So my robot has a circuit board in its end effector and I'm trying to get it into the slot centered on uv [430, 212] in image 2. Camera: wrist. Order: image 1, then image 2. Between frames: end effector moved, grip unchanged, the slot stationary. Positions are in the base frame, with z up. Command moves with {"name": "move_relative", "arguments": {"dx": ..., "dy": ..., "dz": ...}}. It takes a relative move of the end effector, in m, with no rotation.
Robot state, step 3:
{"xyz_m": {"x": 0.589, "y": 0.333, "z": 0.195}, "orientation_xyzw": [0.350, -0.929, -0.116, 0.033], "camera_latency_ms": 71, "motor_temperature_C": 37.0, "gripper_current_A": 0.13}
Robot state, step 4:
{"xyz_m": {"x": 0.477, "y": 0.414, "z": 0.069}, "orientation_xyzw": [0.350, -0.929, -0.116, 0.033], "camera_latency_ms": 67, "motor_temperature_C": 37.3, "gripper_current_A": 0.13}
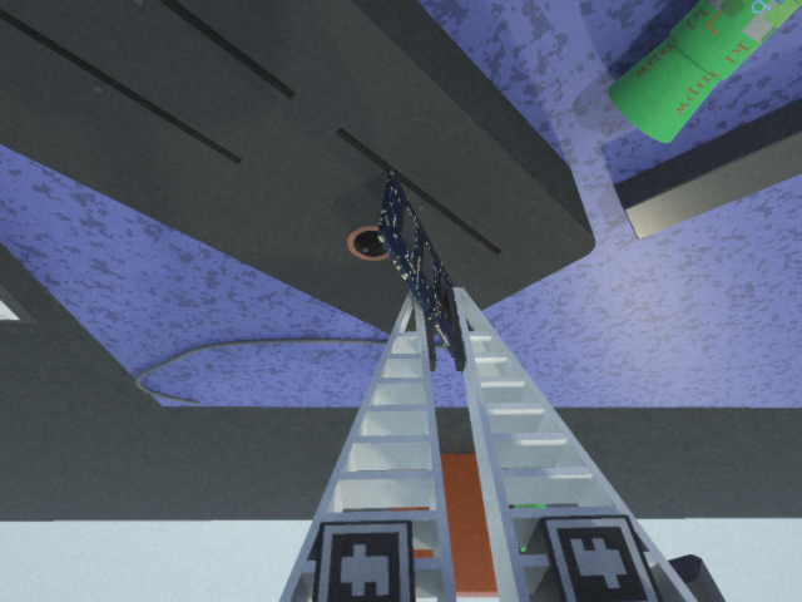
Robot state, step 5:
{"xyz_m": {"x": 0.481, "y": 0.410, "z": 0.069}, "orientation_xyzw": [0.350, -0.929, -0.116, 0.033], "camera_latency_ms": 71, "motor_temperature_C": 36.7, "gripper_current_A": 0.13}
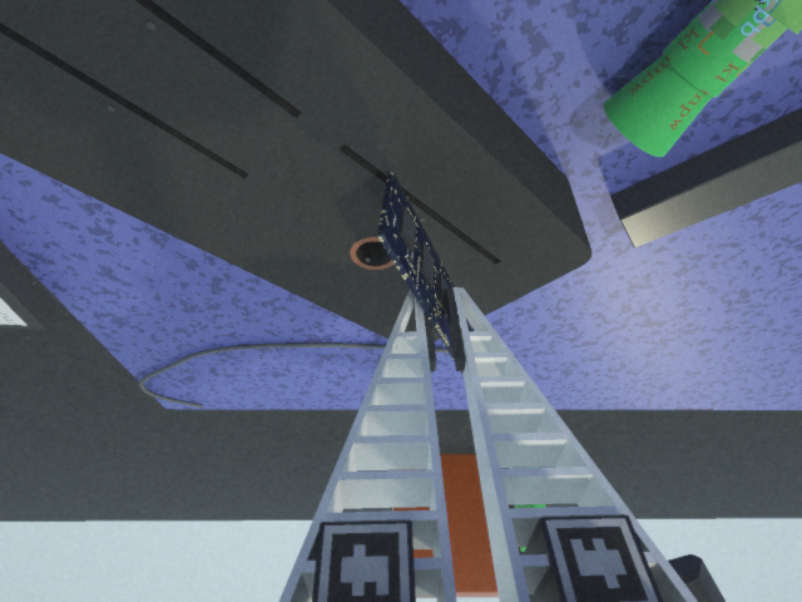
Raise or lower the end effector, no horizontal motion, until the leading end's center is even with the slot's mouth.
{"name": "move_relative", "arguments": {"dx": 0.000, "dy": 0.000, "dz": -0.010}}

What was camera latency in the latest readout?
71 ms

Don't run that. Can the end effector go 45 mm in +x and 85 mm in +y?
{"name": "move_relative", "arguments": {"dx": 0.045, "dy": 0.085, "dz": 0.000}}
